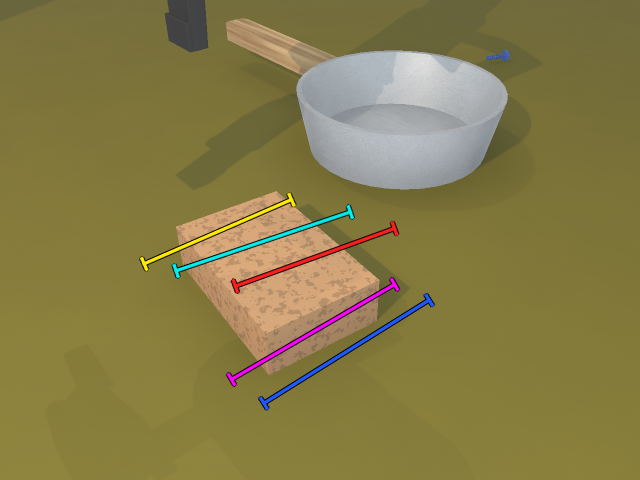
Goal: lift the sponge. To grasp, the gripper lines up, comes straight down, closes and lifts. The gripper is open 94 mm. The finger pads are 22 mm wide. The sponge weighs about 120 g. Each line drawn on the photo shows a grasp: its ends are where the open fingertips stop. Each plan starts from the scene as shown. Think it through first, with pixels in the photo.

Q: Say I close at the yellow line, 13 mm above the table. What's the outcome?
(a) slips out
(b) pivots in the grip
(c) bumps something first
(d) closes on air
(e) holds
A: Open fingertips: (144, 263) and (291, 199)
Way in: clear.
The fingers overlap it by 13 mm from their tips.
Width at the pads: 60 mm
Once gripped, the pads press on it head-on.
Weight: about 120 g
Center of mass: (273, 272), 44 mm horizontally from the middle of where it's gripped
The pads can hold that.
Answer: e

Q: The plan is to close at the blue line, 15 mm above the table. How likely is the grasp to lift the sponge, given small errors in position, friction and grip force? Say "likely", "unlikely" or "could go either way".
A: Open fingertips: (263, 403) and (429, 300)
Way in: clear.
Between the pads: nothing. They close 5 mm to the side of it.
Answer: unlikely

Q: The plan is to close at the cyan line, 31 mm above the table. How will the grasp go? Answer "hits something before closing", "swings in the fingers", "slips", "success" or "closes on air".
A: Open fingertips: (176, 270) and (350, 212)
Way in: clear.
Between the pads: nothing. They close 5 mm short of it.
Answer: closes on air

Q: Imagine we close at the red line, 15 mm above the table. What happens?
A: Open fingertips: (235, 286) and (394, 228)
Way in: a finger hits the sponge at (241, 281).
Answer: A finger hits the sponge on the way in.
